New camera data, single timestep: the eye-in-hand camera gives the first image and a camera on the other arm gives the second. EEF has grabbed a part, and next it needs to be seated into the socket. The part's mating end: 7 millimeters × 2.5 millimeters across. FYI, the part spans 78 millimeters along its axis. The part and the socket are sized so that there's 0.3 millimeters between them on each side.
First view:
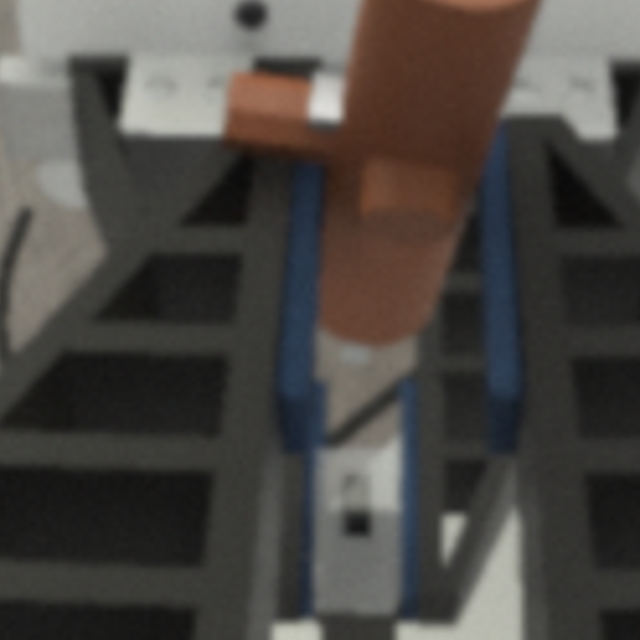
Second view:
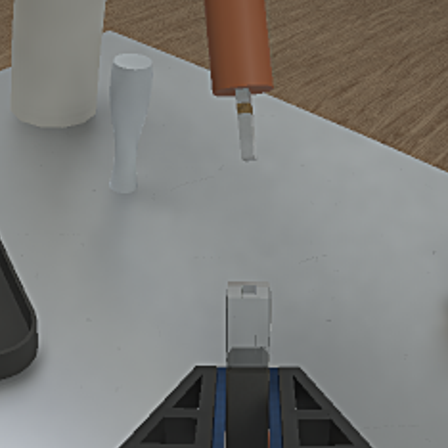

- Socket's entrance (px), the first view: (357, 505)
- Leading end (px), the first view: (356, 330)
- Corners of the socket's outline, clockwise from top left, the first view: (344, 473), (372, 473), (371, 537), (342, 536)
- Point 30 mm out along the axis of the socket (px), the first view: (354, 377)
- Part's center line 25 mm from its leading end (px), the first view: (384, 232)
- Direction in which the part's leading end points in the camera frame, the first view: [-0.10, 0.56, 0.82]
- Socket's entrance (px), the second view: (248, 289)
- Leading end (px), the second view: (249, 160)
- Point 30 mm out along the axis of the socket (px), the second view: (250, 147)
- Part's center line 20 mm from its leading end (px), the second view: (240, 60)
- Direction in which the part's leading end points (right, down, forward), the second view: [0.10, 1.00, 0.02]
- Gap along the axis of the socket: 28 mm
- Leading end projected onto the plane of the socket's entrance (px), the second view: (248, 297)
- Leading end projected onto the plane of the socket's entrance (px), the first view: (359, 453)
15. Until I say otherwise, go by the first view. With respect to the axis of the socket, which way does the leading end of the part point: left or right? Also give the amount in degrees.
6 deg left
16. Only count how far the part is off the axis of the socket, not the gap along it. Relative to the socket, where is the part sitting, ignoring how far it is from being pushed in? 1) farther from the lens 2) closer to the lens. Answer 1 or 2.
1
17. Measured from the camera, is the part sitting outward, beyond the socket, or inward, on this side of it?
Outward
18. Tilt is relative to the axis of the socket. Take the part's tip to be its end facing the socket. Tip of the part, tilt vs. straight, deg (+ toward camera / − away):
-9°
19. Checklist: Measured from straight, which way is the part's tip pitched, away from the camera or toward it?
The tip is pitched 9° away from the camera.
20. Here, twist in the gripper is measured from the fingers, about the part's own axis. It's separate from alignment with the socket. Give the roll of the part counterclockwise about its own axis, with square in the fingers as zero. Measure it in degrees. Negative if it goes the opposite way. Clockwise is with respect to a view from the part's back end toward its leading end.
-5
